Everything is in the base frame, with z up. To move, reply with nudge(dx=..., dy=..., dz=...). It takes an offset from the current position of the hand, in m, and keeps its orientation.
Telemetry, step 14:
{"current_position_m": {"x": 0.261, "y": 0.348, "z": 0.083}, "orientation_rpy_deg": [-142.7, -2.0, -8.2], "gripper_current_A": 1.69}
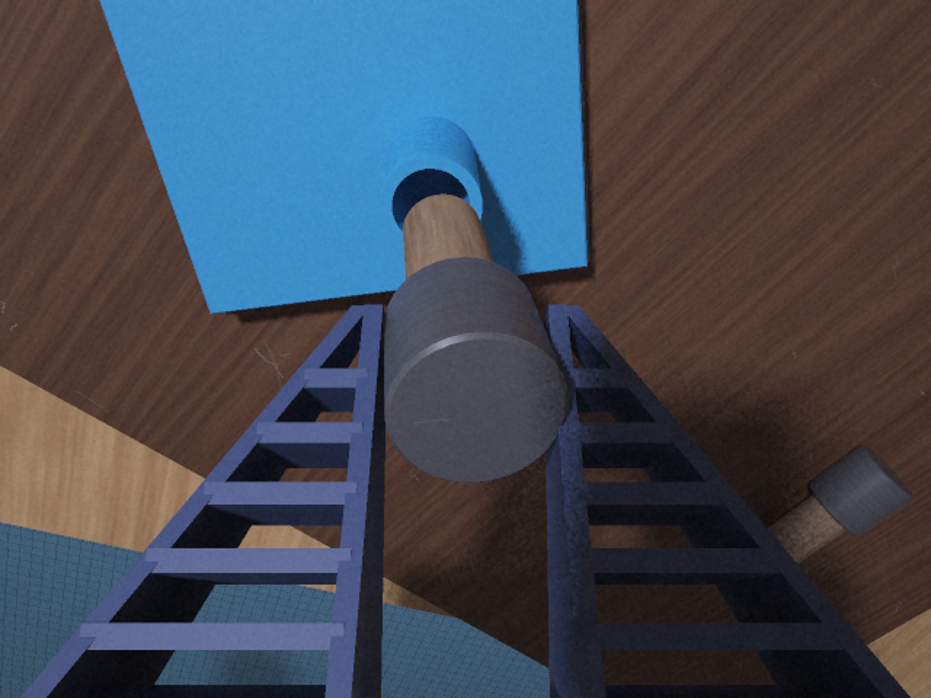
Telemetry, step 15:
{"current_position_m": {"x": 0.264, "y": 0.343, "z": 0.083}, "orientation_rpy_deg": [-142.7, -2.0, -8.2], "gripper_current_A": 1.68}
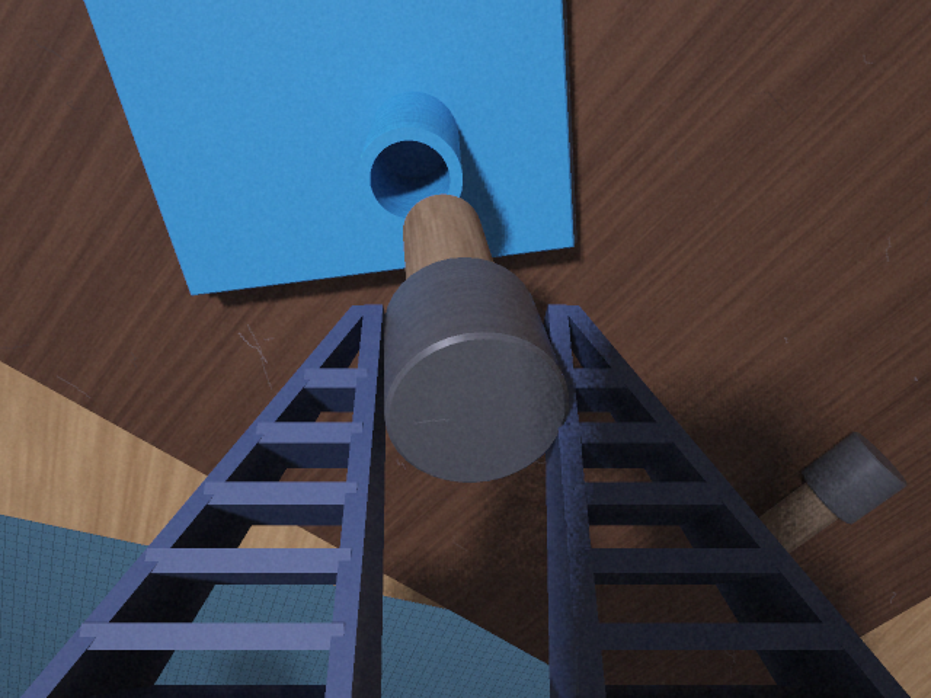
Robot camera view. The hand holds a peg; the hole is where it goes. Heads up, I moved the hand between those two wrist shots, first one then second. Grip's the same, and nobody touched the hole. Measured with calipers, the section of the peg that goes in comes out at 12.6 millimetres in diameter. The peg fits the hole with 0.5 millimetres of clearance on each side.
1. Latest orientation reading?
[-142.7, -2.0, -8.2]
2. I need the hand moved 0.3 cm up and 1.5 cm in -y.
nudge(dx=0.000, dy=-0.015, dz=0.003)
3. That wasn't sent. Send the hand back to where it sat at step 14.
nudge(dx=-0.003, dy=0.005, dz=0.000)
